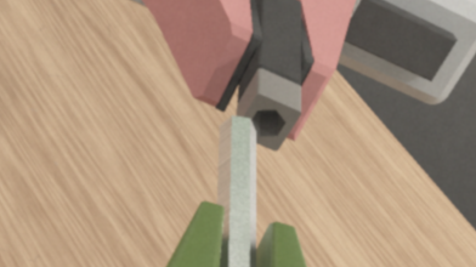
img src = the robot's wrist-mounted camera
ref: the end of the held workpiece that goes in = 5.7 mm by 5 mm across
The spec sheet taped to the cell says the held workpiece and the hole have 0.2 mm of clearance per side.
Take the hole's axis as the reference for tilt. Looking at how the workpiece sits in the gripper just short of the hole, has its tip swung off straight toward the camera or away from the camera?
Its tip has swung 8° toward the camera.

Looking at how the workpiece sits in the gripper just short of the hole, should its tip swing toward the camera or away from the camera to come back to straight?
Its tip should swing 8° away from the camera.

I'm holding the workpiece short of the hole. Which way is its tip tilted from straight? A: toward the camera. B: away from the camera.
A

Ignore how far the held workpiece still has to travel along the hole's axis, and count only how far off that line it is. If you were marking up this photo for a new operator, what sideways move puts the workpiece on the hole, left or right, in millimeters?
Right, 4.8 mm

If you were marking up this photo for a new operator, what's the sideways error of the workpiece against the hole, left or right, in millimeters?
Left, 4.8 mm

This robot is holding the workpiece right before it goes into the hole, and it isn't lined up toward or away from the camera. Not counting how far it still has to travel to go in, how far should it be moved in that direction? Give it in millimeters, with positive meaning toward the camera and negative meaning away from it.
-8.1 mm

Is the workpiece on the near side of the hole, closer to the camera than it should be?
Yes

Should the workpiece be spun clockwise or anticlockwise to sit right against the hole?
anticlockwise

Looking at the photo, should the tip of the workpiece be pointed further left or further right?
It should be pointed further right.

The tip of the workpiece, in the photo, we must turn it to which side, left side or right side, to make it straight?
right
